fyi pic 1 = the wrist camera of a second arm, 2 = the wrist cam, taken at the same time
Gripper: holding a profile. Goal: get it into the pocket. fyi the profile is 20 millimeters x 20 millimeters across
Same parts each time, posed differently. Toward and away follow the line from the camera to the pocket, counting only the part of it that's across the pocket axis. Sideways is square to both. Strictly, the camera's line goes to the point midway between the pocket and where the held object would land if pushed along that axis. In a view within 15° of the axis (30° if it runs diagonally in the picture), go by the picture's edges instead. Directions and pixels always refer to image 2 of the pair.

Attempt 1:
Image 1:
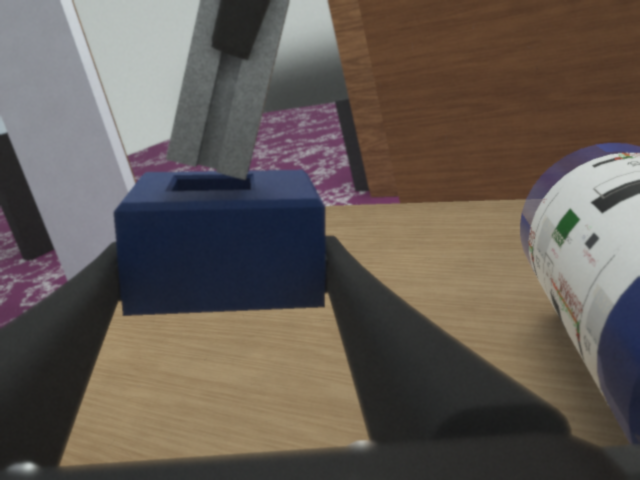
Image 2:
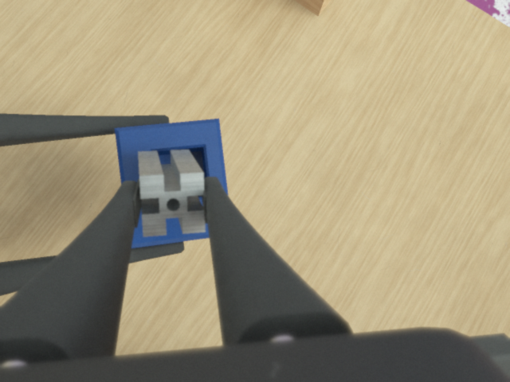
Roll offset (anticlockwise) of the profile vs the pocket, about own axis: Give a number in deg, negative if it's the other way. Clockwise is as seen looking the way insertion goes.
-4
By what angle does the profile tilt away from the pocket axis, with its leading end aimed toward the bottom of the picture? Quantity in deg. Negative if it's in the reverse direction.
-15
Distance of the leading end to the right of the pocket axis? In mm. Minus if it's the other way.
-6.7
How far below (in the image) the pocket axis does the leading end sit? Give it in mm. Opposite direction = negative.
0.7
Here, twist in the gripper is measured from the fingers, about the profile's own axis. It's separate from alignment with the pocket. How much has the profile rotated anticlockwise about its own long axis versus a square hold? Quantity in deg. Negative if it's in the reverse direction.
-1
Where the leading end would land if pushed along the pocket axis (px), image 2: [165, 175]

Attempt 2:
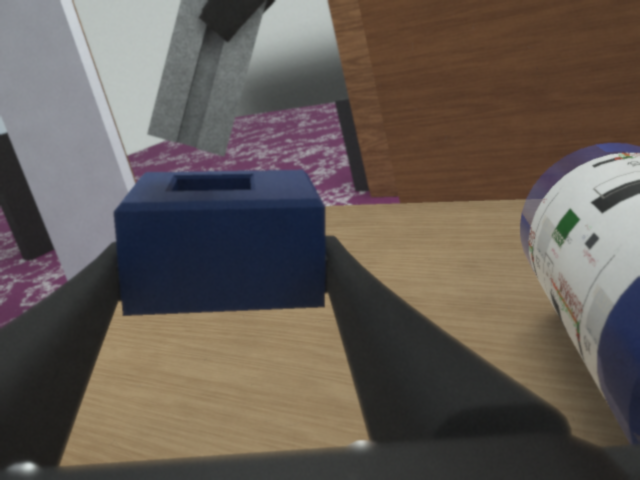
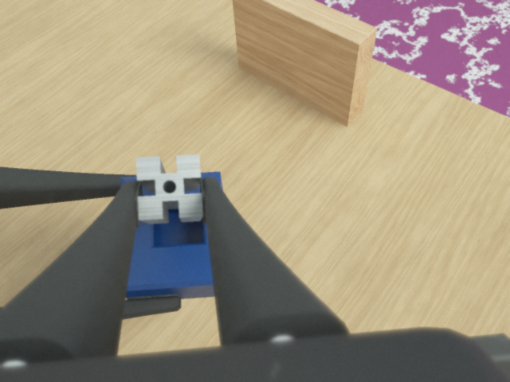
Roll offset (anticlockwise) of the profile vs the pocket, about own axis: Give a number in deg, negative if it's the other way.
1
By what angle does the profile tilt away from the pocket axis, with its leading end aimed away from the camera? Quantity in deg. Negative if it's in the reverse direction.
18
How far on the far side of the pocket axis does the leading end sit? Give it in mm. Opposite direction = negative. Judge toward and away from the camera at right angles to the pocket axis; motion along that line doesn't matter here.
5.6
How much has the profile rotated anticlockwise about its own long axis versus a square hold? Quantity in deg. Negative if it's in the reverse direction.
0
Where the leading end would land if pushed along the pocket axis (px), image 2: [177, 206]

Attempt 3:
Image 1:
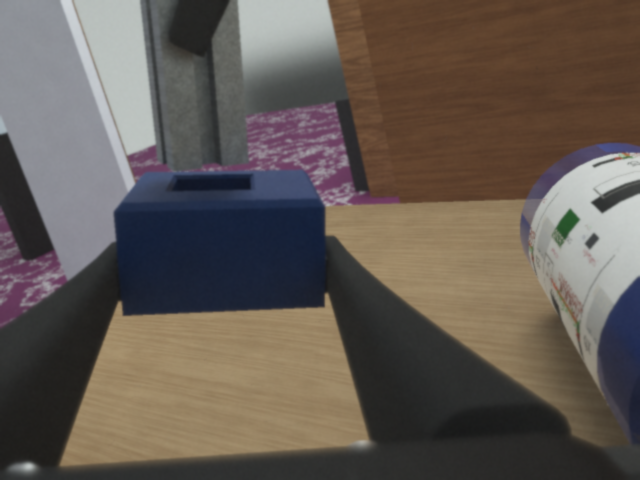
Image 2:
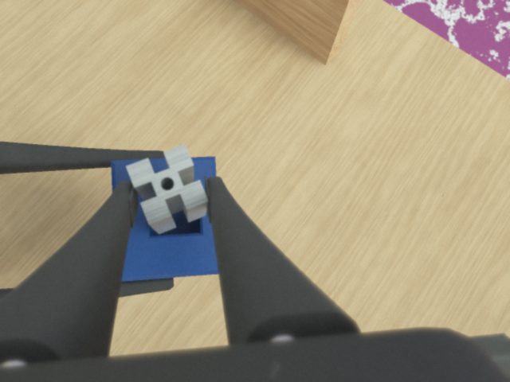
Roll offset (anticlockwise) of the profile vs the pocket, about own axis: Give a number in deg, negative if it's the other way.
19
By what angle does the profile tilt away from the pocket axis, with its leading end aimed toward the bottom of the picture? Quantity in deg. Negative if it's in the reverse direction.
2
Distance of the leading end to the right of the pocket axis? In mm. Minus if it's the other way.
-0.1
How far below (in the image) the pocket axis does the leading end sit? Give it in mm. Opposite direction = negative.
-2.5
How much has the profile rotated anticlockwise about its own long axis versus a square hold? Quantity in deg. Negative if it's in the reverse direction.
19
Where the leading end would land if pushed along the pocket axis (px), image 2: [173, 203]

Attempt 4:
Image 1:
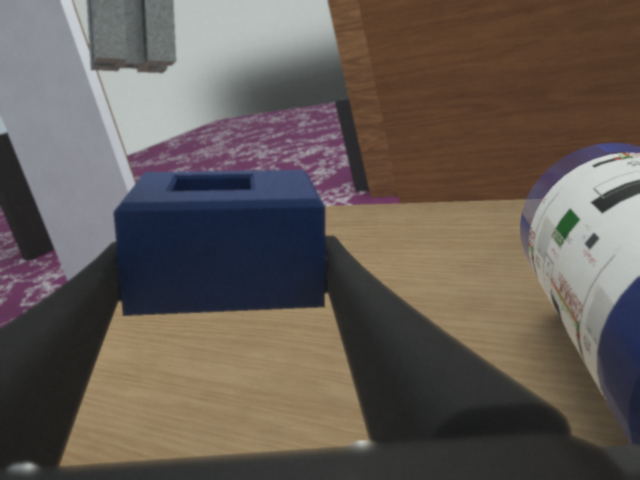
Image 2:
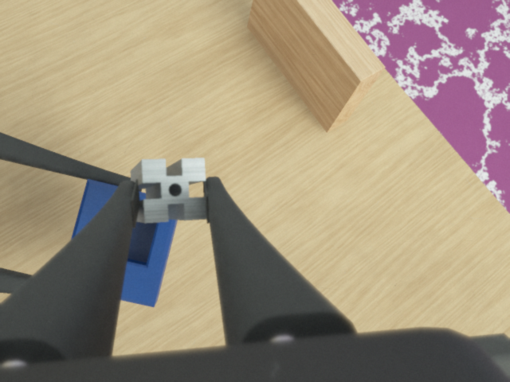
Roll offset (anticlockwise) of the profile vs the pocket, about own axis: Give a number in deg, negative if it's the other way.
17
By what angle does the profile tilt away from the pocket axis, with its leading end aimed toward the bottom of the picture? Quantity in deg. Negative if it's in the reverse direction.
-2
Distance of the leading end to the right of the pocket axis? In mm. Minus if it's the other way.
14.3
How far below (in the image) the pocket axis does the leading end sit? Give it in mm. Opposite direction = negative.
-17.8
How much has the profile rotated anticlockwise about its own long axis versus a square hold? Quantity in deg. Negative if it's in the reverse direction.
0
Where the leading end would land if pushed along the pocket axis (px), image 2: [161, 199]
